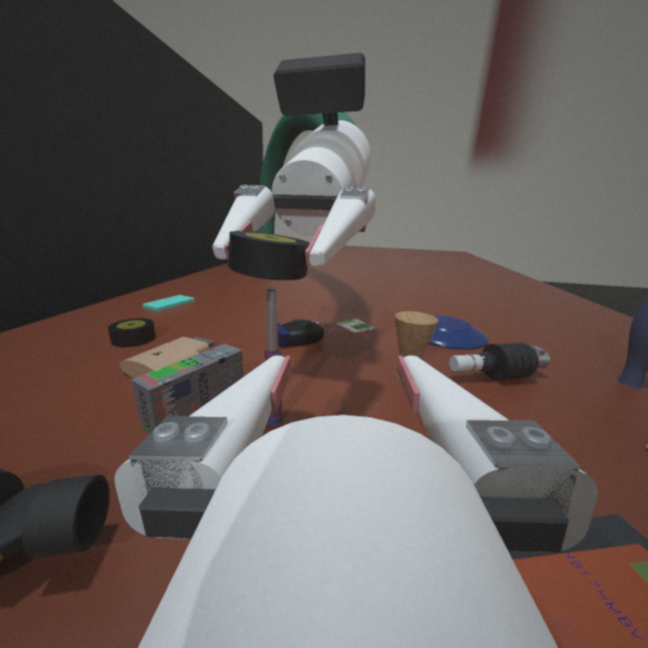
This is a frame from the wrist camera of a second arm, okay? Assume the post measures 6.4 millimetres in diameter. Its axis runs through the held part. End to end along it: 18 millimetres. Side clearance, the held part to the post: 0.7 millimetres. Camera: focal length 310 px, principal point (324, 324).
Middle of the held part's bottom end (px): (268, 270)
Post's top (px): (271, 288)
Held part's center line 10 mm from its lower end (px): (269, 252)
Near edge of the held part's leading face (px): (267, 279)
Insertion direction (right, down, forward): [-0.04, 0.94, 0.33]
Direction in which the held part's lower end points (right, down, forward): [-0.15, 0.93, 0.34]
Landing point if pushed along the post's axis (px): (268, 293)
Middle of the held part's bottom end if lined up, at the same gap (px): (271, 267)
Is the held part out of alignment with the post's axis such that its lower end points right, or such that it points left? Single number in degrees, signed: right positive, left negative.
-7
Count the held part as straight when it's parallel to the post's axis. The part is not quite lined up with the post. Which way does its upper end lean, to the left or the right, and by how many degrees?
To the right, 7°
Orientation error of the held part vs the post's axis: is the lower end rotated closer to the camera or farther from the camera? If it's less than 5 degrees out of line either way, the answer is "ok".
ok
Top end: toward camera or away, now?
toward
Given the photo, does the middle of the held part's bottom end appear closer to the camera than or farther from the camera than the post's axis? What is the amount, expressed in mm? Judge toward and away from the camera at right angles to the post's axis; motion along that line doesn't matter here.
Hard to tell from this view: probably between 15.0 mm closer and 4.0 mm closer. I'd look again from closer, or from another side.
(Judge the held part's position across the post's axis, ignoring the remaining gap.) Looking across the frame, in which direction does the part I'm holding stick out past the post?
To the left.
